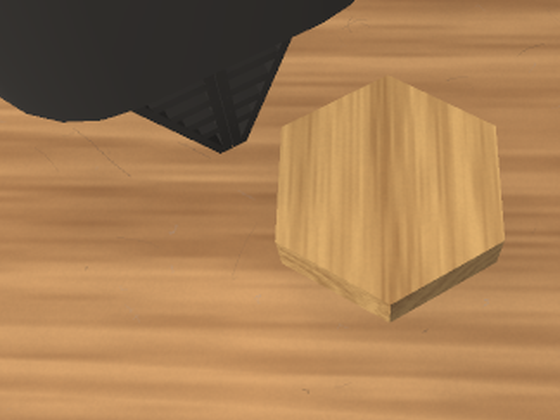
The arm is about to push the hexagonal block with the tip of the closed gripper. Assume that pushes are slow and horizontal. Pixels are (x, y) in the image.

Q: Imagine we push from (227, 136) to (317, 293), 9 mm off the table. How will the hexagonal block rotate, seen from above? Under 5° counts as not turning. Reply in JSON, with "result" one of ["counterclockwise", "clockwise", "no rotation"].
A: {"result": "counterclockwise"}

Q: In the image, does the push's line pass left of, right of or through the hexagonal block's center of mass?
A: Left of it

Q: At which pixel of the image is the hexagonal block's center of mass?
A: (388, 194)

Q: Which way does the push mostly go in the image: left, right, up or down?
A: down
